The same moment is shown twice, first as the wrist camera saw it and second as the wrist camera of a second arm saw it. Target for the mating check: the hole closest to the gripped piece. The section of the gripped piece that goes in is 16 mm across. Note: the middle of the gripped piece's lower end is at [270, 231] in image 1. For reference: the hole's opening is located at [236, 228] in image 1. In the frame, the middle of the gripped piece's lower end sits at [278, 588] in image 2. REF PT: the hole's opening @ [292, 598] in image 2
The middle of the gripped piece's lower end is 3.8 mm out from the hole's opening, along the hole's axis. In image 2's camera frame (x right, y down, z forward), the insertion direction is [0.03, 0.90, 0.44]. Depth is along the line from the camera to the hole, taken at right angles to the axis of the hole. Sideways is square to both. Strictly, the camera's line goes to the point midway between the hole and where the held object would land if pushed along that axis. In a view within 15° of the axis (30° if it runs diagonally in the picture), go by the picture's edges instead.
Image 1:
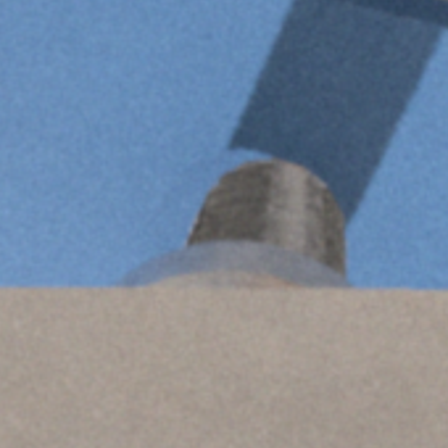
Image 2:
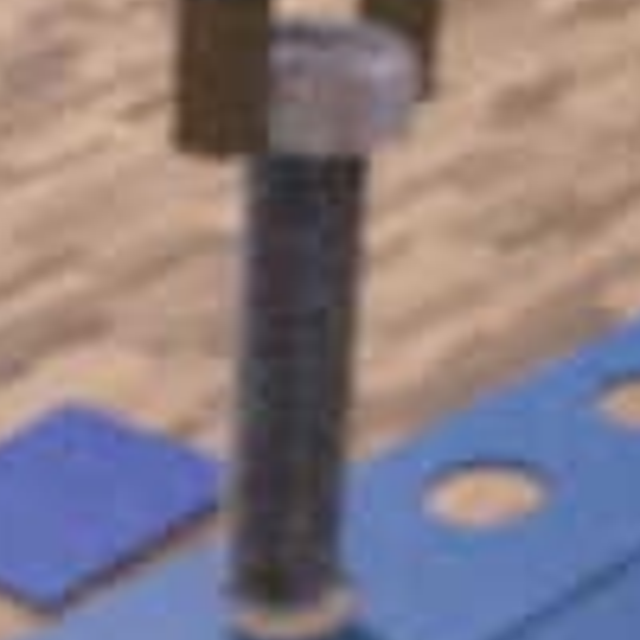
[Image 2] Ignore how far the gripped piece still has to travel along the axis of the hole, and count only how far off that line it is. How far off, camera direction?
2.7 mm too close to the camera.
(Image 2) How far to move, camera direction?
2.7 mm away from the camera.
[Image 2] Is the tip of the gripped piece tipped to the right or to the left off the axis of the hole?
Left
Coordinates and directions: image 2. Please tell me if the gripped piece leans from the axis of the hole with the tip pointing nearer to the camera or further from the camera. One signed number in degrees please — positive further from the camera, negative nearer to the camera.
-6
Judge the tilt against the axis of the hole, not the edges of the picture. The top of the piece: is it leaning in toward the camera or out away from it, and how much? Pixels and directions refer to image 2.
Out away from the camera, 6 degrees
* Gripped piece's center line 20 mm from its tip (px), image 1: [262, 275]
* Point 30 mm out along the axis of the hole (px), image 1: [274, 313]
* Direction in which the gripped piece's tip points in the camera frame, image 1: [0.01, -0.26, 0.96]
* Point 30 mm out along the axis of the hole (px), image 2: [271, 398]
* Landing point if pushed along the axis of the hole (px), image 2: [281, 612]
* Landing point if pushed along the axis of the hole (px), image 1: [265, 222]
